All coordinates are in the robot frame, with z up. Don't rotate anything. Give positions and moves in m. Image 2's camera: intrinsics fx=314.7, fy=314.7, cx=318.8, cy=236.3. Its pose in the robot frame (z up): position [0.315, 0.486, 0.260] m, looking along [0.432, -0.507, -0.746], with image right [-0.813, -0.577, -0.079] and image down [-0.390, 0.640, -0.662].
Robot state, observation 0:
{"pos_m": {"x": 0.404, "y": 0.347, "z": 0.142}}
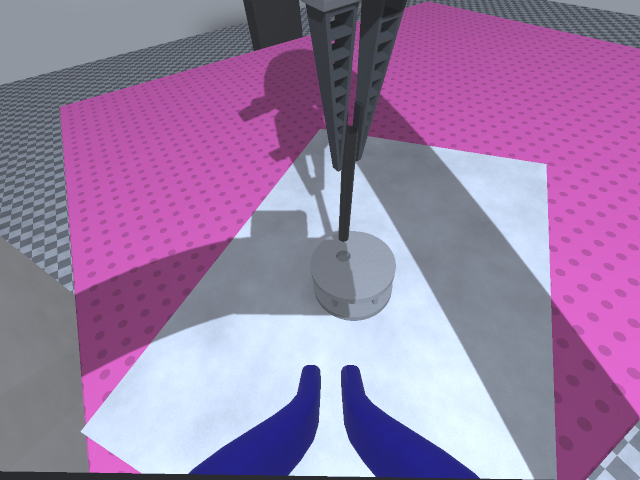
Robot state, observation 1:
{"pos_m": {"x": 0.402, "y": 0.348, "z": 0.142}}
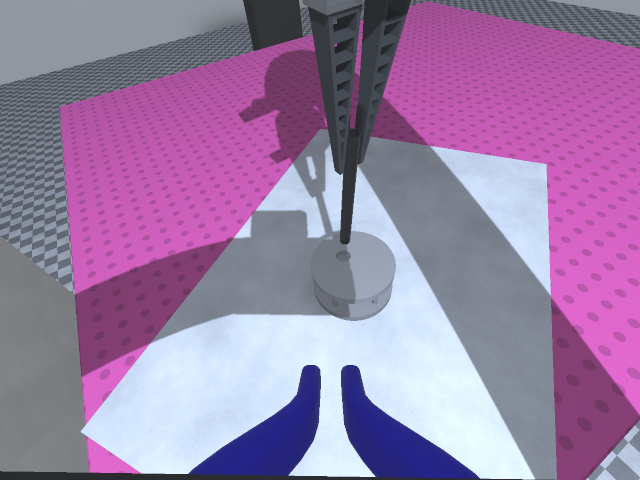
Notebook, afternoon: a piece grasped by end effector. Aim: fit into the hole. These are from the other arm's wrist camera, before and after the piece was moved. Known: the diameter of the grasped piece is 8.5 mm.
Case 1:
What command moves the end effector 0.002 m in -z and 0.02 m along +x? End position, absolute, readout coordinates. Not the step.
{"x": 0.422, "y": 0.348, "z": 0.140}
